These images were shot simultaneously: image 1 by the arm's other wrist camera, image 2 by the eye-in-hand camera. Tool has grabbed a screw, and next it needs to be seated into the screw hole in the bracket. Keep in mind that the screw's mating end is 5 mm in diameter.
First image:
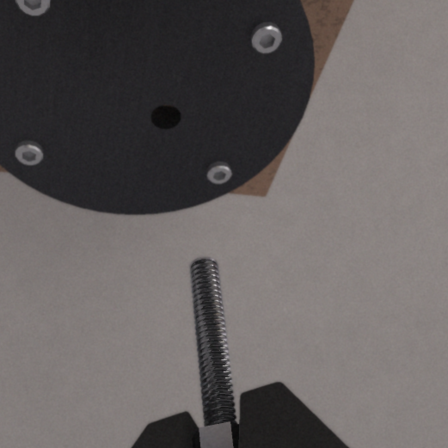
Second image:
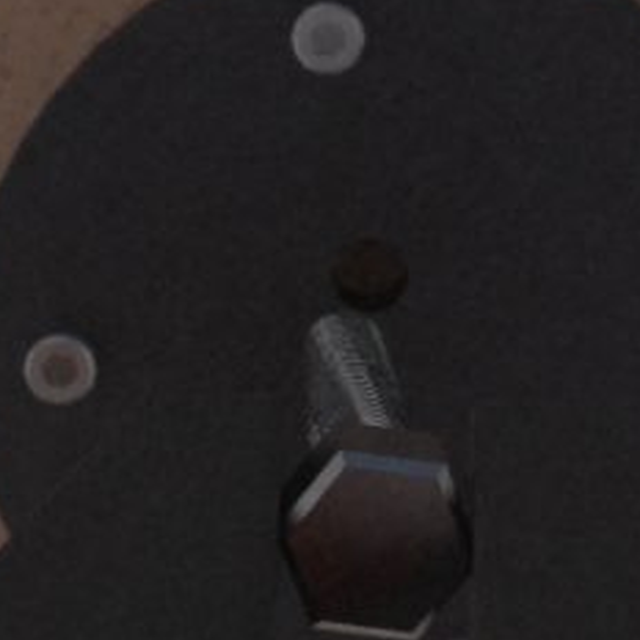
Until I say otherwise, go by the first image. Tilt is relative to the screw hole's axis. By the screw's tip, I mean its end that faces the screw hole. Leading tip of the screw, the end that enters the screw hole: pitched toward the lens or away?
Toward the lens
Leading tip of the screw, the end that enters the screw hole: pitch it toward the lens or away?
Away
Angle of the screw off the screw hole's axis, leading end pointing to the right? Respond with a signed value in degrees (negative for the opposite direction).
1
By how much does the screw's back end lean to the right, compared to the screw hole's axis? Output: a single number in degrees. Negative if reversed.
-1
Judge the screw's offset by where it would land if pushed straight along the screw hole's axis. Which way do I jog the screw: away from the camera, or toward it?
toward
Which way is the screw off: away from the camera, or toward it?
away
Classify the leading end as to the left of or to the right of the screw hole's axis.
right
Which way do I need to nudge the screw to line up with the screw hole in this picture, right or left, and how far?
Left, 3.4 mm
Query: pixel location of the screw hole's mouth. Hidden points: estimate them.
[166, 117]
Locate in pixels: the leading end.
[203, 264]
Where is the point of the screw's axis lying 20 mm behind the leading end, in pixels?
[215, 372]
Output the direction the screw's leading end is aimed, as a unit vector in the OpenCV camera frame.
[-0.10, -0.83, 0.54]
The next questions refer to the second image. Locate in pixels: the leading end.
[343, 350]
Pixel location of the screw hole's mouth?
[370, 275]
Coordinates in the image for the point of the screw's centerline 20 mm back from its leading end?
[361, 449]
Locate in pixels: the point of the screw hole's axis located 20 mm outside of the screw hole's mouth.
[375, 343]
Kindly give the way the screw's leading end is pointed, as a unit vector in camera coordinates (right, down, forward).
[-0.05, -0.08, 1.00]
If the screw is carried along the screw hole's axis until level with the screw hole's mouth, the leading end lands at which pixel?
[341, 228]
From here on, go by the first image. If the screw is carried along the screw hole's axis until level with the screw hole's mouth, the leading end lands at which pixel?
[184, 125]
